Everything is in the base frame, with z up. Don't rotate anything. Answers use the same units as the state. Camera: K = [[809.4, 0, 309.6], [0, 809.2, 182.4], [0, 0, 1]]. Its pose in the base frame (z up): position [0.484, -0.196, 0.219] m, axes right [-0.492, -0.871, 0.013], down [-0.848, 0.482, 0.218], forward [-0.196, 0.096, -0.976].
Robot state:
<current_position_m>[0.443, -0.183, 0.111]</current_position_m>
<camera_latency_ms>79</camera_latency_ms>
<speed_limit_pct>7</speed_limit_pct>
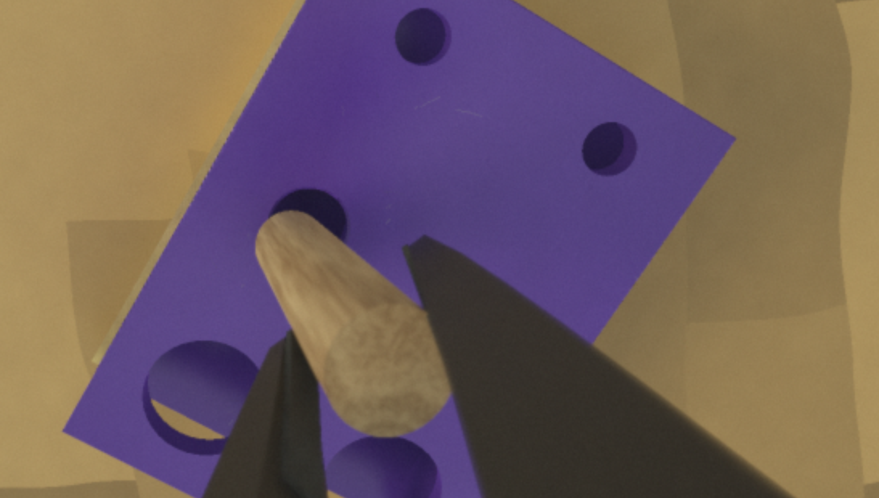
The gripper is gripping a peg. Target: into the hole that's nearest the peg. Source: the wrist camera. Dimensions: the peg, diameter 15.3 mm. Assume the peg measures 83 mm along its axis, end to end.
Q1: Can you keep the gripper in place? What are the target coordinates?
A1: [0.443, -0.183, 0.111]

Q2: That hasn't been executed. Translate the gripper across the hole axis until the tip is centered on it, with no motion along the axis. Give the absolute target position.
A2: [0.444, -0.188, 0.111]
